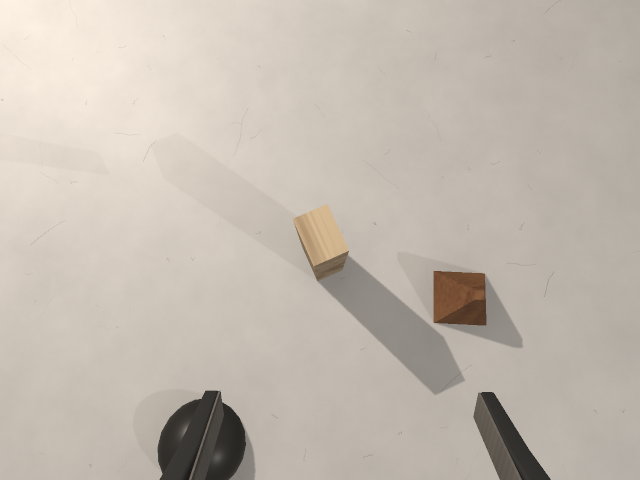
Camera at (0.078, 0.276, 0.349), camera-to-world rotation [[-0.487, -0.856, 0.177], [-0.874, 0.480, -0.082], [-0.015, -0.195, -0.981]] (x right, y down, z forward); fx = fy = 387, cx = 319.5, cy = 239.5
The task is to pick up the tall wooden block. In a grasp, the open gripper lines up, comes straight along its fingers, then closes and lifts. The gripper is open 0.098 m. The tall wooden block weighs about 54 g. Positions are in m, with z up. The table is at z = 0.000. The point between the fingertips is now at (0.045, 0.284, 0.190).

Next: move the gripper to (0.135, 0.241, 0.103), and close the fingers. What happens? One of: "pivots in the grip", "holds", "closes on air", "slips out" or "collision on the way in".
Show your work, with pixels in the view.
Open fingertips: (255, 213) and (404, 213)
Their height above the table: 0.103 m
Way in: clear.
The fingers overlap it by 0.008 m from their tips.
Width at the pads: 0.030 m
Once gripped, the pads press on it about 10° from head-on.
Weight: about 54 g
Center of mass: (321, 248)
The pads can hold that.
Answer: holds

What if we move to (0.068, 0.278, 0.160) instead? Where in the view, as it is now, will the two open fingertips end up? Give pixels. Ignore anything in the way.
(229, 338) and (436, 339)

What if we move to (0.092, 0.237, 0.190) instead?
(274, 241) and (509, 241)

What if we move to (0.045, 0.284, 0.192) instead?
(220, 404) and (478, 406)

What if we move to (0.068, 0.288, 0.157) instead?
(213, 347) and (417, 348)

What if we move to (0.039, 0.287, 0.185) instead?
(226, 418) and (473, 420)

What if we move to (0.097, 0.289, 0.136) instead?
(198, 298) and (377, 298)

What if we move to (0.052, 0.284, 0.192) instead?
(213, 387) and (467, 389)
